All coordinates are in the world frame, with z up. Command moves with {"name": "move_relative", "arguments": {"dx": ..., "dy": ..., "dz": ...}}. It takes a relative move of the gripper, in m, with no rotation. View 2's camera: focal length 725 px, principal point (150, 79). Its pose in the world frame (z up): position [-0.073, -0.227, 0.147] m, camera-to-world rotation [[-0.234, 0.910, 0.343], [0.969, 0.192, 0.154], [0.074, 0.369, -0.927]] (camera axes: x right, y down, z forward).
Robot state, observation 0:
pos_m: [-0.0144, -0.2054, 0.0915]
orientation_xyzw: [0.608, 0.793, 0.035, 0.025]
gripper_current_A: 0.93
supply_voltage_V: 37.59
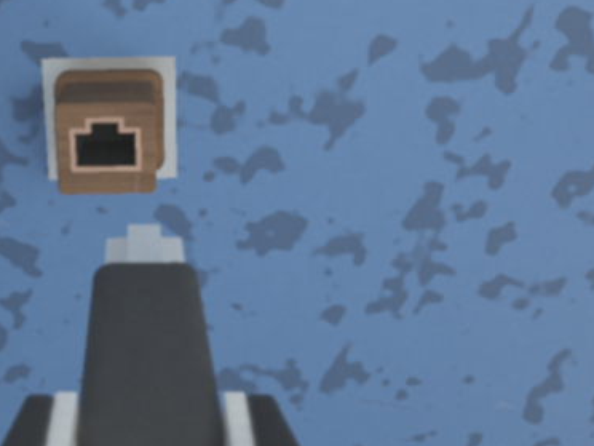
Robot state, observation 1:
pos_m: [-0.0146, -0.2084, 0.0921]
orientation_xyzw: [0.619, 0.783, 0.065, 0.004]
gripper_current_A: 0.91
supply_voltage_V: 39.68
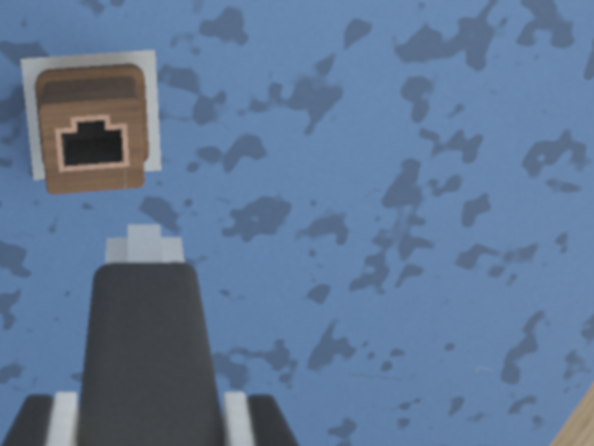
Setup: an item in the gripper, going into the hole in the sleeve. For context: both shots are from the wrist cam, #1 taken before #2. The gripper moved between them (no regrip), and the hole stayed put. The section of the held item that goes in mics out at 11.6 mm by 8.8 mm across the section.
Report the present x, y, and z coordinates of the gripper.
[-0.0146, -0.2084, 0.0921]
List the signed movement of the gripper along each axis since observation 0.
[-0.0002, -0.0030, 0.0006]
